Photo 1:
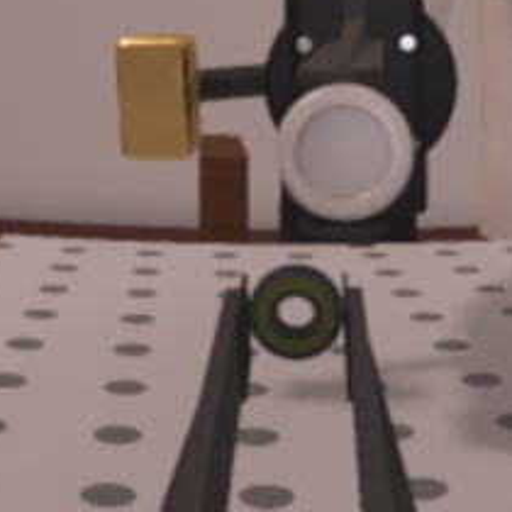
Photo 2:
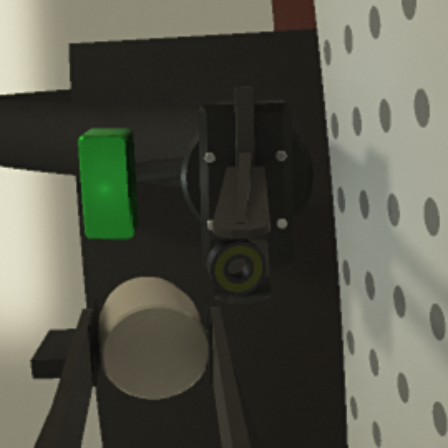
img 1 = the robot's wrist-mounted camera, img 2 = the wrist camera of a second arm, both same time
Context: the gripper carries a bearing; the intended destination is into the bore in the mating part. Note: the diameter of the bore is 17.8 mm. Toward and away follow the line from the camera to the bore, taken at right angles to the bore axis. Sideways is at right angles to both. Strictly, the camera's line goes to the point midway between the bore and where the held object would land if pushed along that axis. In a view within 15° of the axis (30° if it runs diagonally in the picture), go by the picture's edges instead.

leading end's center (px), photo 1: (296, 309)
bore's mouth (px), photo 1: (342, 153)
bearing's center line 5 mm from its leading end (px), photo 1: (295, 314)
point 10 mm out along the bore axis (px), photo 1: (340, 154)
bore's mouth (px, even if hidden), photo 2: (146, 316)
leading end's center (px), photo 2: (238, 269)
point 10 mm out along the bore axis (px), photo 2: (142, 302)
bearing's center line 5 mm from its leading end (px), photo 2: (235, 264)
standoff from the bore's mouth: 9.4 mm
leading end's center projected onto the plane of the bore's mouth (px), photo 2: (246, 280)
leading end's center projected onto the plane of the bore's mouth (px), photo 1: (300, 300)
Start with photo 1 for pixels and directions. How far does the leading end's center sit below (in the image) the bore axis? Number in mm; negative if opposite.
+29.3
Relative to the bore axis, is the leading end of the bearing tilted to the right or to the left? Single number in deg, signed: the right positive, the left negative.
-4
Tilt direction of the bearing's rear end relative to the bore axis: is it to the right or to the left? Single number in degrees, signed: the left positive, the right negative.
-4
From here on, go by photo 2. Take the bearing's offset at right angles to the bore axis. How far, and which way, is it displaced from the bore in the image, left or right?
30.3 mm right
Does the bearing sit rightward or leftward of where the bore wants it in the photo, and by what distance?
Rightward, 30.3 mm
